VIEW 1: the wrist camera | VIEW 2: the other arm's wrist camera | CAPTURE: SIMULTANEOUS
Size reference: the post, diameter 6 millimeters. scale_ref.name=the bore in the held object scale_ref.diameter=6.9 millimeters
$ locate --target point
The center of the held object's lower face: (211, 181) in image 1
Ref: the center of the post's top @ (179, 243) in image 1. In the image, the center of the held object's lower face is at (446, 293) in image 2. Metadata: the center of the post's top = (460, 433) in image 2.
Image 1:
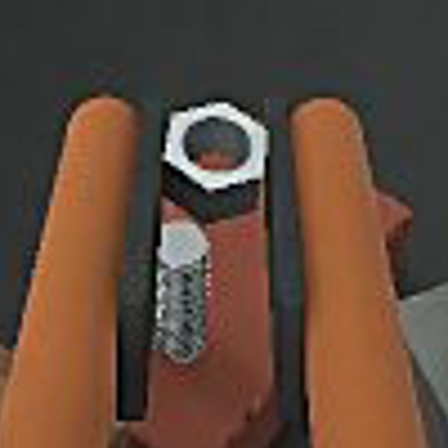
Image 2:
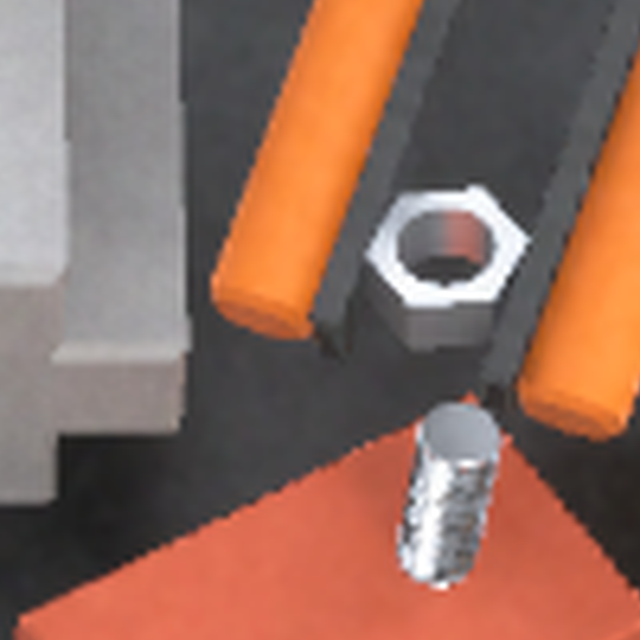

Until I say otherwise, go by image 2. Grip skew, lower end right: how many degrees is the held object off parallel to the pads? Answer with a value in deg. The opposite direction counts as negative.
+6
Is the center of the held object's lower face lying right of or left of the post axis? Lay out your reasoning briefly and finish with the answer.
Lower end at (446, 293), post at (460, 433)
Gap along the axis ≈ 11.9 mm
Pushed straight on, it lands at (427, 396)
Its miss has a component of 39.4 px left
Scale that way ≈ 14.14 px/mm
Offset = 39.4 / 14.14 = 2.8 mm
So: left
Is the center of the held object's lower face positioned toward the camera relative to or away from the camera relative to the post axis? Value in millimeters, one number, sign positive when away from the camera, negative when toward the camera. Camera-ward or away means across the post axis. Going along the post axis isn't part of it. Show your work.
Image 2: lower end at (446, 293), post at (460, 433)
Image 1: lower end at (211, 181), post at (179, 243)
Let g be the gap along the axis, d the offset away from image 2's camera, and s the offset to the right in image 2
s ≈ -2.8 mm
In image 2 it looks 9.3 mm out along the axis: 0.6 g + 0.8 d + 0.01 s = 9.3
In image 1 it looks 5.5 mm out along the axis: 0.61 g - 0.78 d - 0.12 s = 5.5
Solving: g = 11.9 mm, d = 2.7 mm
So: +2.7
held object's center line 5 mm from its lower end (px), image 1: (216, 145)
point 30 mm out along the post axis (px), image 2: (513, 160)
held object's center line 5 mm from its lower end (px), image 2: (446, 247)
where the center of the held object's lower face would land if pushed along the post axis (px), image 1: (210, 262)
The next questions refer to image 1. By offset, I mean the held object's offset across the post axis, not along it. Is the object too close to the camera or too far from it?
Too close
